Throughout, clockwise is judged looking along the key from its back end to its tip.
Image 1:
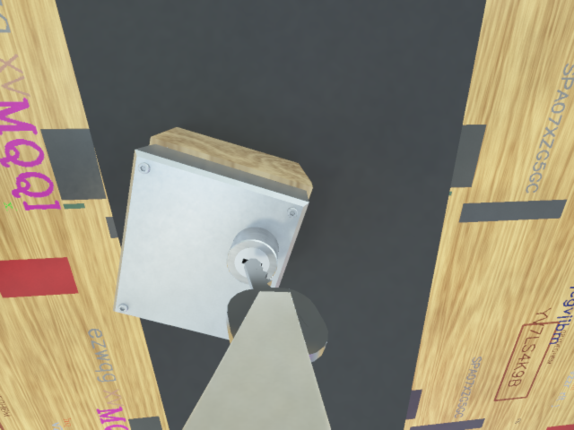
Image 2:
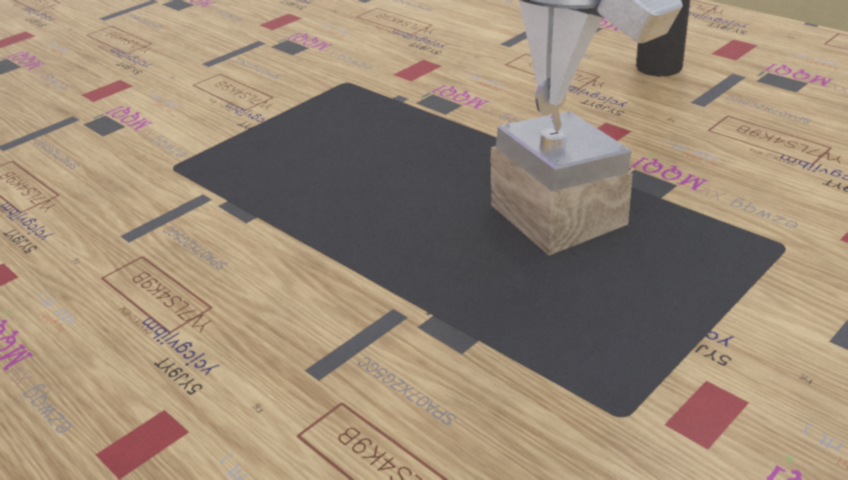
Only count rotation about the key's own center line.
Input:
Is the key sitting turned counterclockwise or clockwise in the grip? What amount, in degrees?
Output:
8° clockwise
